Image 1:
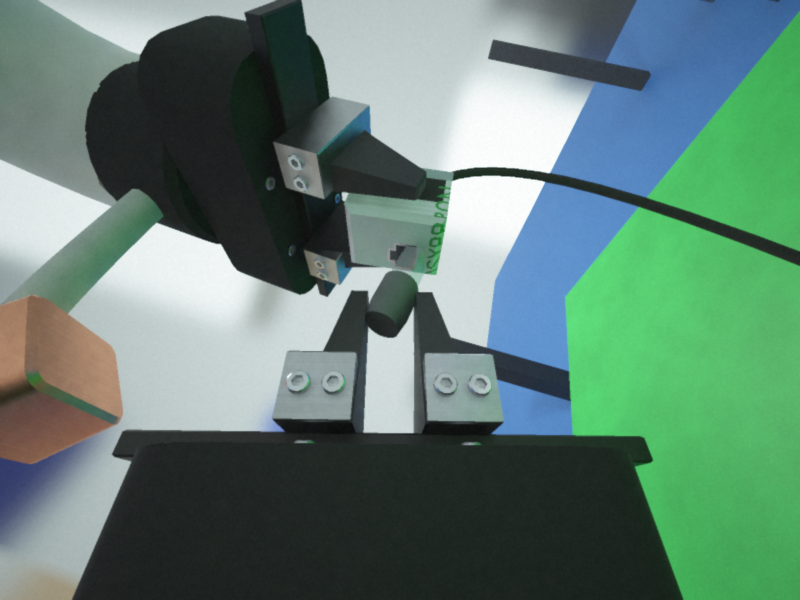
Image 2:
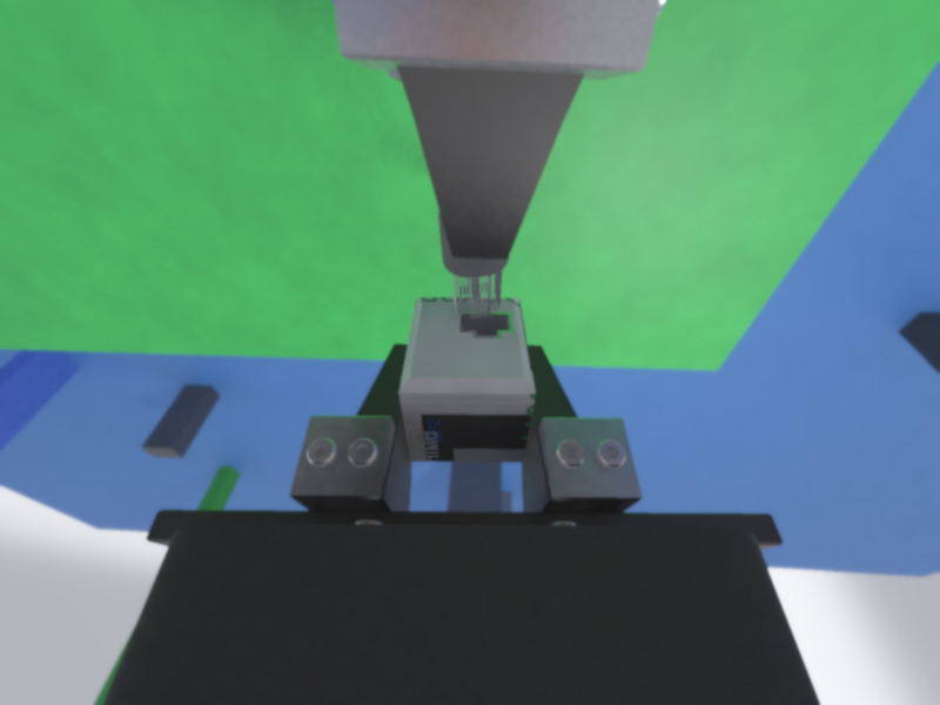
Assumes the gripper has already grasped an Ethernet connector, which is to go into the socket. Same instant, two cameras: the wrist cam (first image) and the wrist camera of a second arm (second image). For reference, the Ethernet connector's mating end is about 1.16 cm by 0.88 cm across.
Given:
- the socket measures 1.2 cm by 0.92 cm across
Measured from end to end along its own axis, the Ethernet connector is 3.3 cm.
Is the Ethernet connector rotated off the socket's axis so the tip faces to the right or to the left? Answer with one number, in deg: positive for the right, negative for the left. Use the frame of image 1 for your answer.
12
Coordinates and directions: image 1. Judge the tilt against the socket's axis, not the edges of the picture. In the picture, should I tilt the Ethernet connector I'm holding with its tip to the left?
Yes
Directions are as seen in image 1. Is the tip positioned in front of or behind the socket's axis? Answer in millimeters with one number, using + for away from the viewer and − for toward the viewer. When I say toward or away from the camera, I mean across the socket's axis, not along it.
-3
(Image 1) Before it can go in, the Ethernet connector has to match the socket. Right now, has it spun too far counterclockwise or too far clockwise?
counterclockwise
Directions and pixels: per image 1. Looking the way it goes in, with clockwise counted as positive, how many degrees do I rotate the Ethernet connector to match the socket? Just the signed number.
+11
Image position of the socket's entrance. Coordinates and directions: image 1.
(404, 257)
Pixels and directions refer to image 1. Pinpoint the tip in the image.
(416, 258)
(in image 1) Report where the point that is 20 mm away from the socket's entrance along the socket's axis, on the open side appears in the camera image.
(395, 296)
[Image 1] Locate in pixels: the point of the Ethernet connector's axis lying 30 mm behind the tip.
(385, 317)
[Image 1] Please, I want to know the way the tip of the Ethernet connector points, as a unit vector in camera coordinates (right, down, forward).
[0.37, -0.72, 0.59]
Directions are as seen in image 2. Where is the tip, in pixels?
(476, 303)
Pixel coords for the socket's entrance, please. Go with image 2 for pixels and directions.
(486, 322)
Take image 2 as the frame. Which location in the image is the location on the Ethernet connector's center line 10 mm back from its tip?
(475, 275)
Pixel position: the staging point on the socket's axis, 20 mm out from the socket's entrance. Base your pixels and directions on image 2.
(490, 253)
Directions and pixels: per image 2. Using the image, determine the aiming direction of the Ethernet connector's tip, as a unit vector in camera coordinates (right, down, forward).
[0.02, 0.59, 0.81]
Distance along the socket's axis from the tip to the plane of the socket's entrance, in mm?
3 mm
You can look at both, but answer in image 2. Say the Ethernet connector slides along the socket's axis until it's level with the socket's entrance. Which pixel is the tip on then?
(475, 310)
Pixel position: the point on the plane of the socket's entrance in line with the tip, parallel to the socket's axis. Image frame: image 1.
(417, 254)
